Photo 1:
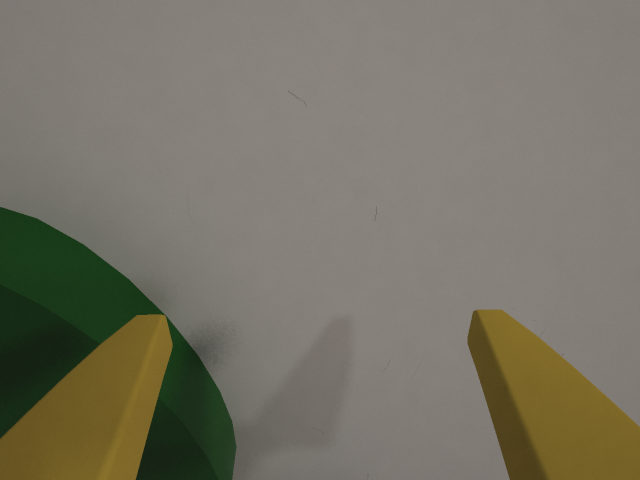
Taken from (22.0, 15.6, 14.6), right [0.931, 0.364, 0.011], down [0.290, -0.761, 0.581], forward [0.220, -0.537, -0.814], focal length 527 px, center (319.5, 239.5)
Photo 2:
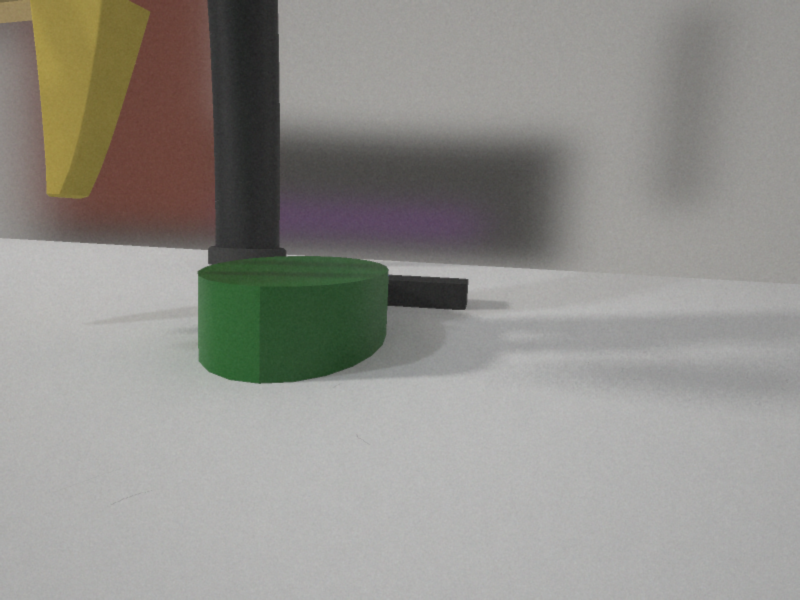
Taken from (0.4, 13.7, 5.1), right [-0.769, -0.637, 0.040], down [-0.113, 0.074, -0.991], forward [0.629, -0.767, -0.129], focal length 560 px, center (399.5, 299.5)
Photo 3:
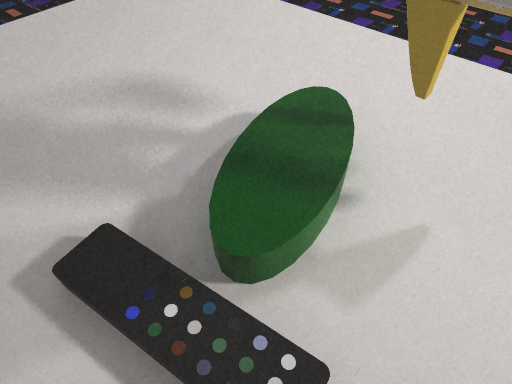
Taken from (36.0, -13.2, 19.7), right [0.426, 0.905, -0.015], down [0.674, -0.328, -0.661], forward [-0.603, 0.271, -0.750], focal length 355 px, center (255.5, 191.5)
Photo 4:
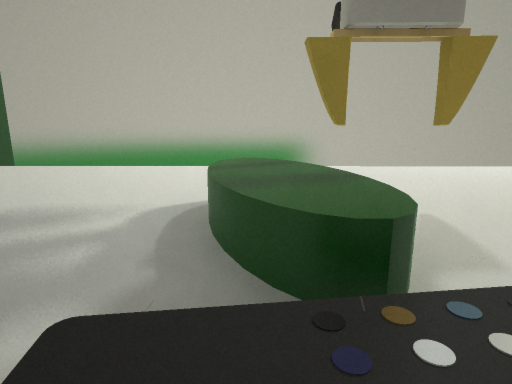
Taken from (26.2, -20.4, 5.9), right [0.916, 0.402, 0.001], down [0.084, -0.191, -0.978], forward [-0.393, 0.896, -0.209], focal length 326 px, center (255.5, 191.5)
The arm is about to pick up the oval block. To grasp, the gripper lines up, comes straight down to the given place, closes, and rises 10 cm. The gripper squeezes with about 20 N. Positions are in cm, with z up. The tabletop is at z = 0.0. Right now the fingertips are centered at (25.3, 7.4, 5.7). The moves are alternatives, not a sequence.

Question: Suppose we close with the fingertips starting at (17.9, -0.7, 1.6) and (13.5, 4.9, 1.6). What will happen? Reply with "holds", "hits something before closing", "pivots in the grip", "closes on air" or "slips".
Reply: hits something before closing

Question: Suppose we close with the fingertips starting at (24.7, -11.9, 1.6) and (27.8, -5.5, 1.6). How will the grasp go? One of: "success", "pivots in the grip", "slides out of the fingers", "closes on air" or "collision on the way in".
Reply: slides out of the fingers

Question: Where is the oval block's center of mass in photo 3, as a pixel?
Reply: (288, 168)
